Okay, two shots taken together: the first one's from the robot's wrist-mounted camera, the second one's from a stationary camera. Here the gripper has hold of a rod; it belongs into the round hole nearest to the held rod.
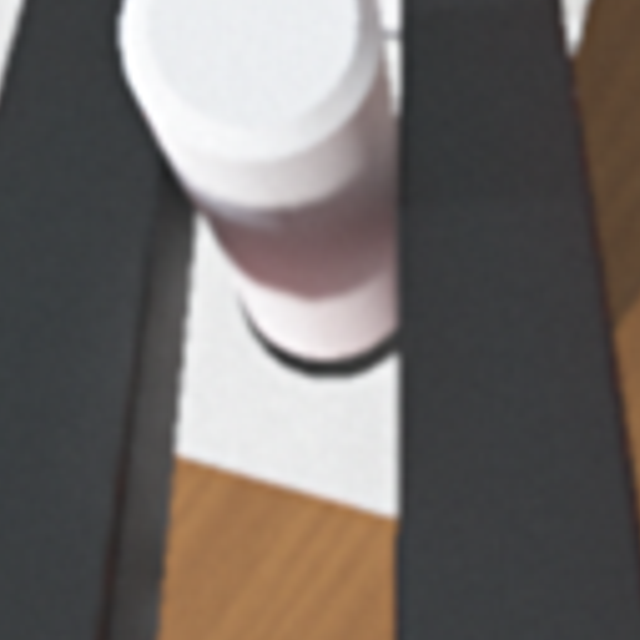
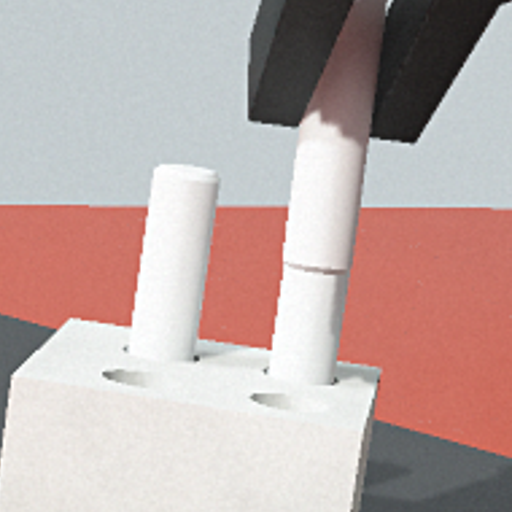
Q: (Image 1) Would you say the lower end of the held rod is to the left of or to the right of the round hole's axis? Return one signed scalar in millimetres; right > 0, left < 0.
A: 1
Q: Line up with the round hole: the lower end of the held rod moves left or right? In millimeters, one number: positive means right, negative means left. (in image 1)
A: -1
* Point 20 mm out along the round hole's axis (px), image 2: (308, 278)
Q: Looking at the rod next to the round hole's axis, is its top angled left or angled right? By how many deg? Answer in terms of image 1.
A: 0°
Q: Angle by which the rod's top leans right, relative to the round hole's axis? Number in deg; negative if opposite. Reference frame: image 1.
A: 0
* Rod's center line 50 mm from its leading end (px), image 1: (266, 70)
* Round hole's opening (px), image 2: (289, 402)
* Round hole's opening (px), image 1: (330, 283)
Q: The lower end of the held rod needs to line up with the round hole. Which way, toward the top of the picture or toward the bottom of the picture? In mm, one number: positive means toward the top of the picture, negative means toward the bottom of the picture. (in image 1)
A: 1
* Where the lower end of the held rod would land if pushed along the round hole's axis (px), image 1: (343, 299)
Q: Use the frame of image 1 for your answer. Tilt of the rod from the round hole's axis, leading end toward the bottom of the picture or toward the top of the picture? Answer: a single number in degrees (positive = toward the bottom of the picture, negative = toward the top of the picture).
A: 4
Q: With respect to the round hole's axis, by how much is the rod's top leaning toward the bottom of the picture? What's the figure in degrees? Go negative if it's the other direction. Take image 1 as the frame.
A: -4
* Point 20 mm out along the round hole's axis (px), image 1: (315, 251)
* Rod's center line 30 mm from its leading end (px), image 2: (341, 78)
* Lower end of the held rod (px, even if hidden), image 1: (328, 266)
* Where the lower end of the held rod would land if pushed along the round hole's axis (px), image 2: (295, 404)
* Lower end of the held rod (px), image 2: (316, 270)
